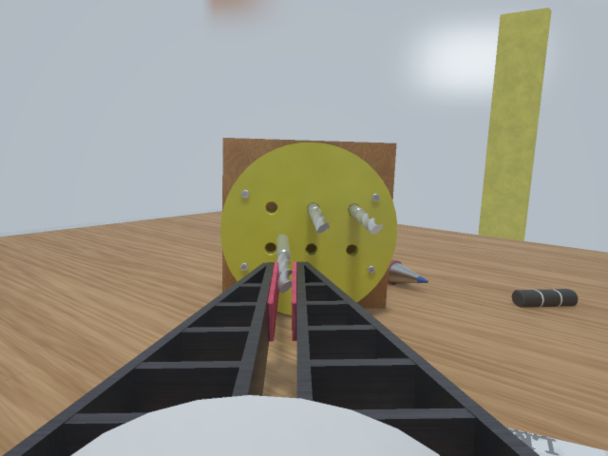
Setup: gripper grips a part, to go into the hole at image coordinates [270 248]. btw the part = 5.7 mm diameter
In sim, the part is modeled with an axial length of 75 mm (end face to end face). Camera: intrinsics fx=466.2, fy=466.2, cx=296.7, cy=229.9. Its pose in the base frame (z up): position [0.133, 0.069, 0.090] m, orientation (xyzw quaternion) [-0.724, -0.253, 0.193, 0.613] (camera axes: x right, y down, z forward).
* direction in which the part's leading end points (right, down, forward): [-0.05, -0.20, 0.98]
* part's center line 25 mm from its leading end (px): (283, 251)
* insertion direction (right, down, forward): [-0.04, -0.18, 0.98]
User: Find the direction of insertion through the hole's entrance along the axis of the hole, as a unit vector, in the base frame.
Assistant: [-0.63, 0.78, 0.00]
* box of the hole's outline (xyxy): [265, 243, 276, 254]
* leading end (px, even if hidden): (282, 239)
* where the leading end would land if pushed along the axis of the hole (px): (282, 237)
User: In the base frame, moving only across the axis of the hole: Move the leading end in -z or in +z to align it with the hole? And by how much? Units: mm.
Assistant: 6.3 mm -z
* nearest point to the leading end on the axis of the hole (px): (270, 251)
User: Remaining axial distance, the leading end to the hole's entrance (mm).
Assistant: Hard to tell when looking along the axis: roughly 0 to 24 mm. A look from the side would help.
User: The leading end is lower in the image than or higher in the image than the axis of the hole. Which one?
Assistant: higher
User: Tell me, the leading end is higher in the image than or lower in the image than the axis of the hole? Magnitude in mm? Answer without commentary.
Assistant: 6.1 mm higher
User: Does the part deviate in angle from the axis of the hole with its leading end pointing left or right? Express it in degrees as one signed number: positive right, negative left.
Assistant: -1
